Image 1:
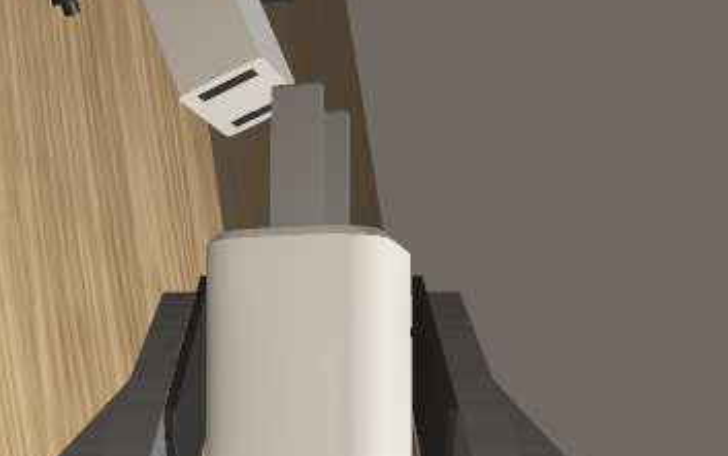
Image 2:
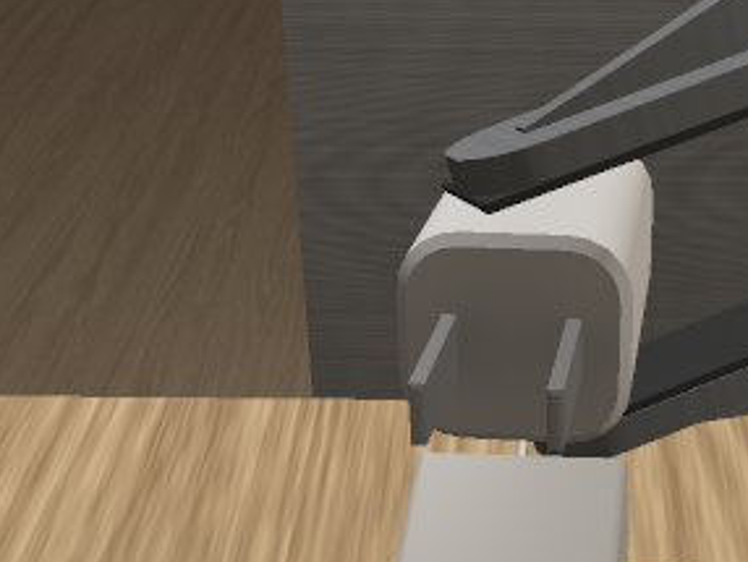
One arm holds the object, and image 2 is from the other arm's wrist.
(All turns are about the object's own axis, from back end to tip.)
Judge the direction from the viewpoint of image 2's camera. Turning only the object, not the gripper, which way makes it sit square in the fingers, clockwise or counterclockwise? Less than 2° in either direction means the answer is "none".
Counterclockwise
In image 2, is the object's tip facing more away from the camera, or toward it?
Toward
